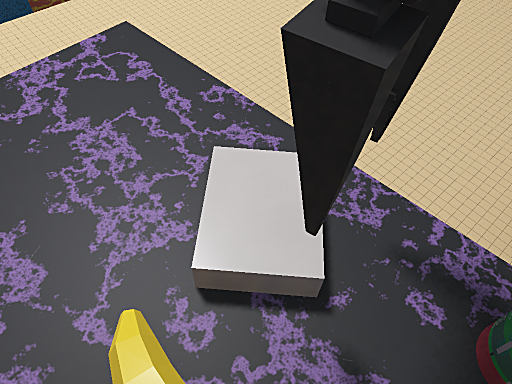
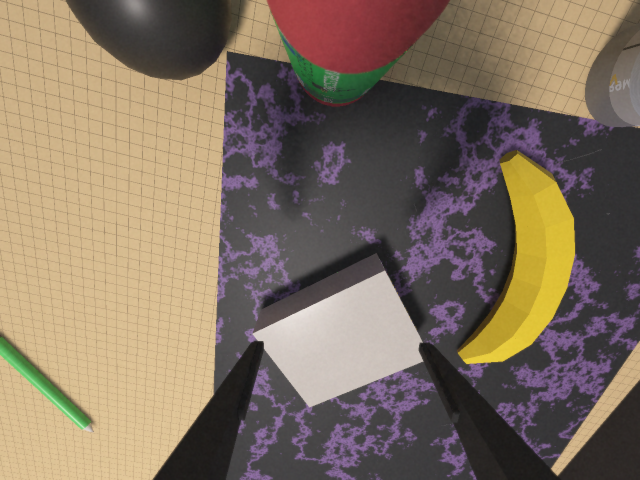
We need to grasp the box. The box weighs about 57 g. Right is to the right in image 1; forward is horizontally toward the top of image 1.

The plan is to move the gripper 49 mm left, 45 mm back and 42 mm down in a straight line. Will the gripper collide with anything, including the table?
No.
